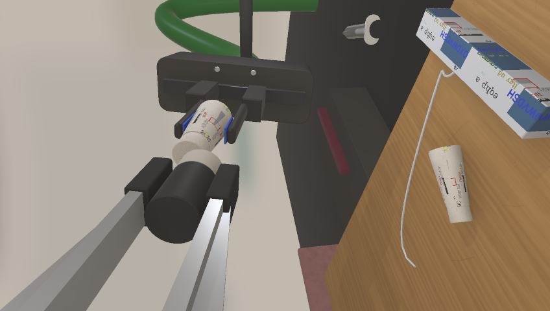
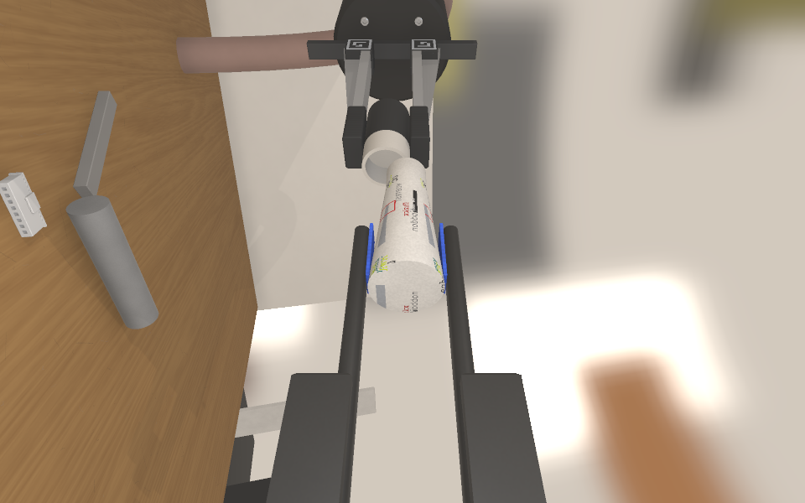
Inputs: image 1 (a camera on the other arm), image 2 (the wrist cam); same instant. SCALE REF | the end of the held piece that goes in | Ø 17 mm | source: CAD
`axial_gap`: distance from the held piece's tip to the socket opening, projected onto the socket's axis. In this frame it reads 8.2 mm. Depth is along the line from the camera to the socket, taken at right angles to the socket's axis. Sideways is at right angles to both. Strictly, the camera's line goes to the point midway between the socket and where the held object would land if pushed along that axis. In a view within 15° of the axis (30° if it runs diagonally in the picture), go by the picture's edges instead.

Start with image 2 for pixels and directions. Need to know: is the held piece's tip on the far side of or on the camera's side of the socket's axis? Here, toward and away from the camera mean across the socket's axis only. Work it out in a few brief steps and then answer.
Image 2: tip at x=406, y=173, socket at x=385, y=167
Image 1: tip at x=187, y=155, socket at x=201, y=169
Let g be the gap along the axis, d the offset away from image 2's camera, and s the offset to the right in image 2
s ≈ 9.1 mm
In image 2 it looks 1.8 mm out along the axis: 0.58 g + 0.81 d - 0.03 s = 1.8
In image 1 it looks 2.9 mm out along the axis: 0.5 g - 0.77 d - 0.41 s = 2.9
Solving: g = 8.2 mm, d = -3.3 mm
Final answer: camera's side
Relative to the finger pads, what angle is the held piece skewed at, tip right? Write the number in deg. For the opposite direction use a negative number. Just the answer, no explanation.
0
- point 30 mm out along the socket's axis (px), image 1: x=214, y=146
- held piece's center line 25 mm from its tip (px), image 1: x=200, y=138
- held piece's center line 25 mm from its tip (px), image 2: x=406, y=211
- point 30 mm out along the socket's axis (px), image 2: x=383, y=211
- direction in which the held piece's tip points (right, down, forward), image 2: [0.00, -0.73, 0.69]
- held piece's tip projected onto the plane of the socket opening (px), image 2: x=406, y=161
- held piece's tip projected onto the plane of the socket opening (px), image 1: x=183, y=162
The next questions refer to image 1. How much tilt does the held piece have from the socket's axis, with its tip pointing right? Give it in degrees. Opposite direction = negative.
0
